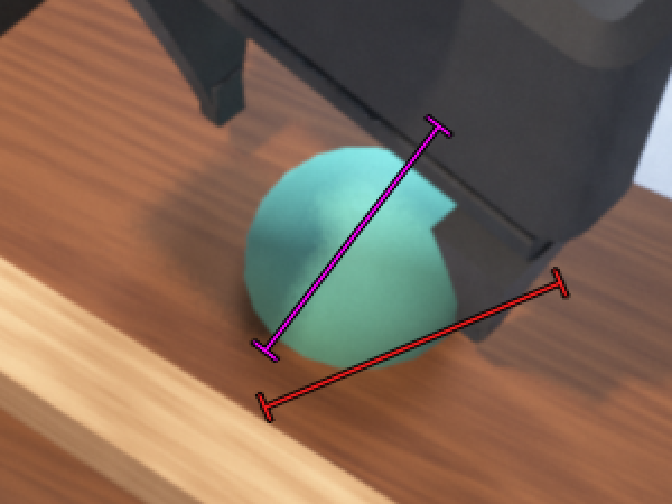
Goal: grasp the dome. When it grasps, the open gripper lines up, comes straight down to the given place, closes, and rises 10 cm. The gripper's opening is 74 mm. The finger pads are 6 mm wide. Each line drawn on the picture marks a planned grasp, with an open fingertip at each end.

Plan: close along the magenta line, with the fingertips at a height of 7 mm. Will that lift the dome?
Yes
